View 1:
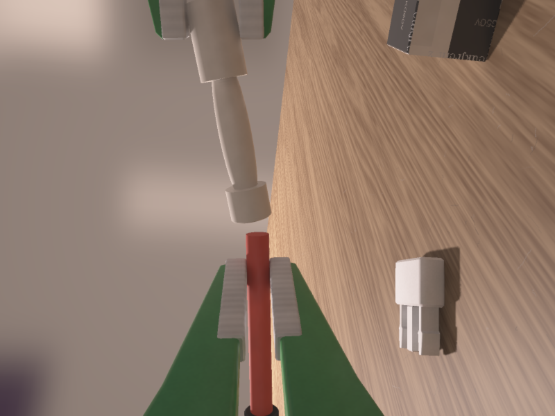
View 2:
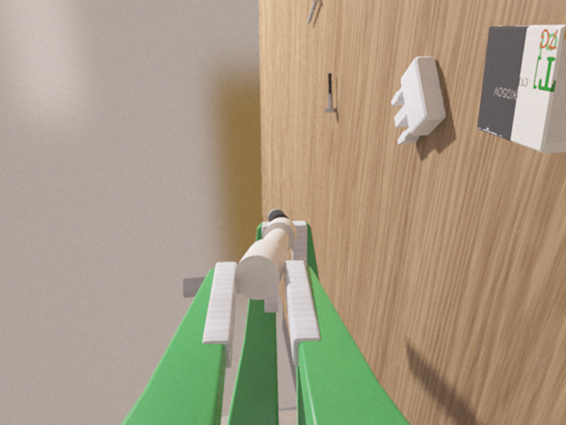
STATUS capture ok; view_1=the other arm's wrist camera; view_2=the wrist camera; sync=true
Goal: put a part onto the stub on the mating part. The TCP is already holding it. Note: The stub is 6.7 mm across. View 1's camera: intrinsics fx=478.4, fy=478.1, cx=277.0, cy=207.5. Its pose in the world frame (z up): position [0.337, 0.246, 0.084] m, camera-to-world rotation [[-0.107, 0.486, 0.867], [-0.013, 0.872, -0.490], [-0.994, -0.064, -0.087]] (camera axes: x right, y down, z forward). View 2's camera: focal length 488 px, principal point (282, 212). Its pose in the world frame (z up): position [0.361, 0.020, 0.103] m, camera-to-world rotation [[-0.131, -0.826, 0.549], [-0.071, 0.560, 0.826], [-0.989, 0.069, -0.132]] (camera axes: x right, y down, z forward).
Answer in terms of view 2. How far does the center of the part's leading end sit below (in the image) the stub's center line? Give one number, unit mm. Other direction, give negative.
-0.9

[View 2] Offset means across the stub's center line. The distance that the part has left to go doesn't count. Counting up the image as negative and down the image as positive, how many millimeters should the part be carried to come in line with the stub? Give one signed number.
+0.9 mm

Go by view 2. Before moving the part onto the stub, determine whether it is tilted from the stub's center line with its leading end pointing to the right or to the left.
right

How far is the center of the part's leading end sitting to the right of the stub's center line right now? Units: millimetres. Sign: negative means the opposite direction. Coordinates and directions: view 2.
-1.5

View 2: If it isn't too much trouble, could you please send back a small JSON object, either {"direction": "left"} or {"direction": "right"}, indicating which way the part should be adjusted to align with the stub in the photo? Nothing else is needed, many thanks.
{"direction": "right"}

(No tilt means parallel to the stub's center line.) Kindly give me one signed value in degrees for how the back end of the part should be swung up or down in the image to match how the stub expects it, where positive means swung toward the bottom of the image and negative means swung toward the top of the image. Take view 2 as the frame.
-7.3°

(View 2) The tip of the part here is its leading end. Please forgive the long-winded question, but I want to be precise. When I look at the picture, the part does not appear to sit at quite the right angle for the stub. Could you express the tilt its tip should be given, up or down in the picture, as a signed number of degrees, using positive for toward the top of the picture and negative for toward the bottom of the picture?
-7.3°
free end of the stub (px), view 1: (257, 233)
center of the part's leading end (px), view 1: (251, 217)
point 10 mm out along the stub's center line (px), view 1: (256, 199)
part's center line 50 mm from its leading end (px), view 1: (215, 35)
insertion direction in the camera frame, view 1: [0.02, 0.99, 0.13]
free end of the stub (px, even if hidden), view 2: (285, 233)
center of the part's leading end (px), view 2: (282, 232)
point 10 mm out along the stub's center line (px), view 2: (286, 235)
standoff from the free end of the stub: 4.7 mm
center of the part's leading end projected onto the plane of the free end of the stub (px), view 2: (281, 231)
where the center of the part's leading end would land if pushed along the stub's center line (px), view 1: (252, 233)
